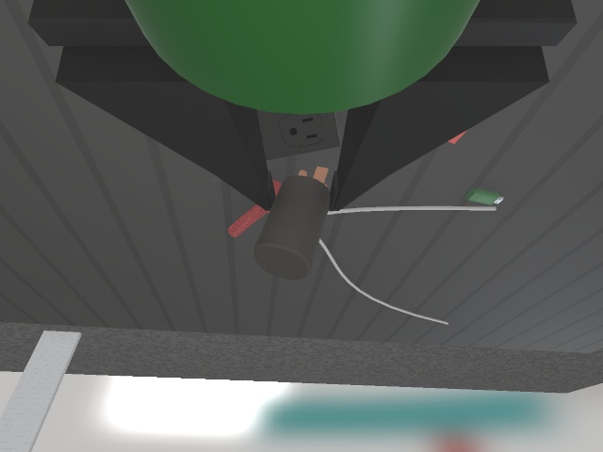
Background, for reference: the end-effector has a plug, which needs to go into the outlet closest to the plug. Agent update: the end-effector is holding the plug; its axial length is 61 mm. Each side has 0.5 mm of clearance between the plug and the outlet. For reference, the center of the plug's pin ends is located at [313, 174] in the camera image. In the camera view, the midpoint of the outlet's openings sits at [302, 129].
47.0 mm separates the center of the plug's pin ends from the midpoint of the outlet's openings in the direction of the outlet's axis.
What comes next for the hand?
Swing the plug's back end 15° to the right and 2° toward the viewer, pivoting on its tip. Turn it 13° anticlockwise, as seen from its back end. Shift the plug 6.8 mm to the left and 3.0 mm away from the viewer. Then push it straight in.
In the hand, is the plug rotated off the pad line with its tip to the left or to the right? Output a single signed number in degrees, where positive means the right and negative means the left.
15
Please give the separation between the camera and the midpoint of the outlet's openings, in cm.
22.6 cm
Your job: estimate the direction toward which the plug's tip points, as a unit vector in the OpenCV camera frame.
[0.27, -0.79, 0.55]
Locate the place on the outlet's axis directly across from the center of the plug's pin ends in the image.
[301, 178]
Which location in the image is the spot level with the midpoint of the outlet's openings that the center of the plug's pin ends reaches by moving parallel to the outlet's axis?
[312, 125]
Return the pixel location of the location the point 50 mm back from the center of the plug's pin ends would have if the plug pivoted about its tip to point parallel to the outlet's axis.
[315, 246]
